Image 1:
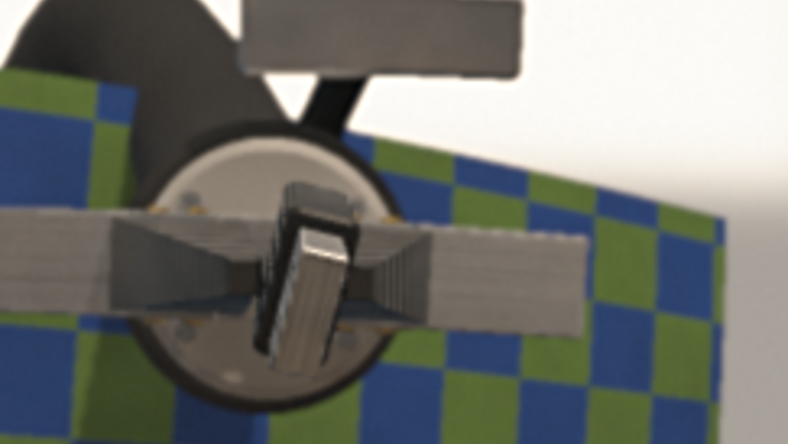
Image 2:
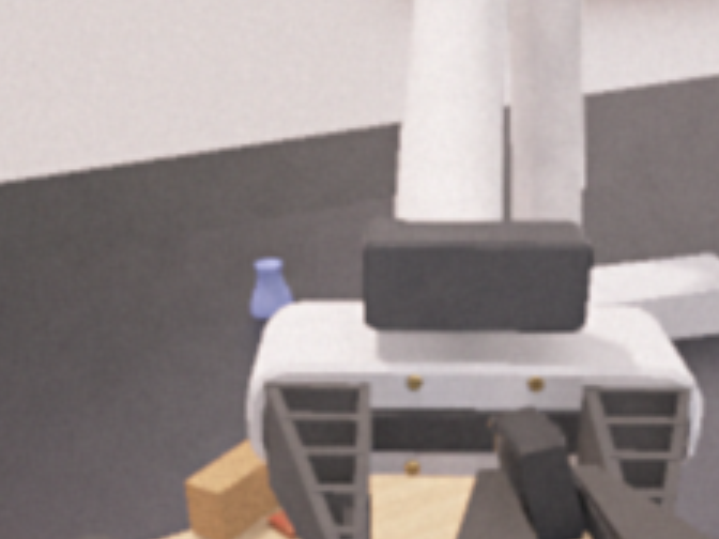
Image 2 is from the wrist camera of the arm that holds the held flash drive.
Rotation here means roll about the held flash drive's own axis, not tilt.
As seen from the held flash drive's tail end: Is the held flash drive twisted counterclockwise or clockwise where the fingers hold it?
Counterclockwise

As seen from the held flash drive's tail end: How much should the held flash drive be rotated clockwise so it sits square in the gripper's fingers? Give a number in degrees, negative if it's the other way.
11.0

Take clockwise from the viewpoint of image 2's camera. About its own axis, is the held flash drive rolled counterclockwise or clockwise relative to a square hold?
Counterclockwise

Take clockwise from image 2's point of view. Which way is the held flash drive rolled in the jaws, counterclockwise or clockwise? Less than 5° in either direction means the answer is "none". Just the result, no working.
Counterclockwise
